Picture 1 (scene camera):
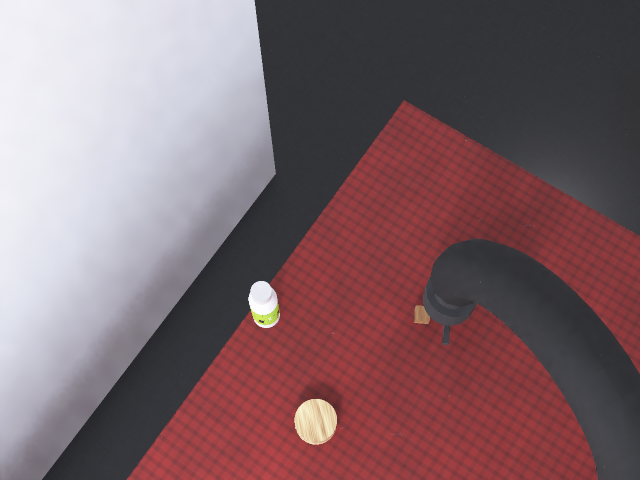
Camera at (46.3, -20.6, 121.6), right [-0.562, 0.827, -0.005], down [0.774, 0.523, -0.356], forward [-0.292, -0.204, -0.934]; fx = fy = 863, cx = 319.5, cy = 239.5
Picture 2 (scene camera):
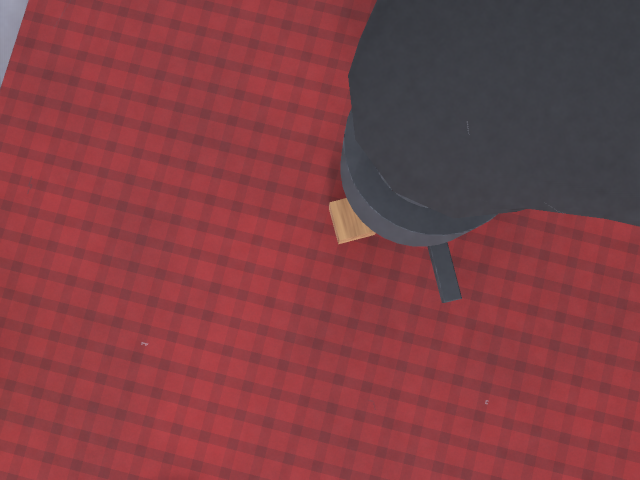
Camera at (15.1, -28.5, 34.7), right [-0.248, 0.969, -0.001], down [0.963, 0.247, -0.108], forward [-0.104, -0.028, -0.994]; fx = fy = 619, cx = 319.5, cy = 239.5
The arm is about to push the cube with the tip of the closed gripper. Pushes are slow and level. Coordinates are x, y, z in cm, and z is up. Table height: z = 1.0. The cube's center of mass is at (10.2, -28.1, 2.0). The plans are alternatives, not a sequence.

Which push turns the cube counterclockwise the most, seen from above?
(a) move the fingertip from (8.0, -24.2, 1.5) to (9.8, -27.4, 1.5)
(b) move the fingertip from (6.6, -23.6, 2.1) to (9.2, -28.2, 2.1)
(b)

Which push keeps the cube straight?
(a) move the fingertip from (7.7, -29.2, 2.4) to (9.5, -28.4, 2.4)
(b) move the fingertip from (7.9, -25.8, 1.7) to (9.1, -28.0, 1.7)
(a)

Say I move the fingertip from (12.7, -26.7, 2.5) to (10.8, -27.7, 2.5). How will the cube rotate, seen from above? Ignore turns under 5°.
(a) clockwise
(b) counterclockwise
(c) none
c
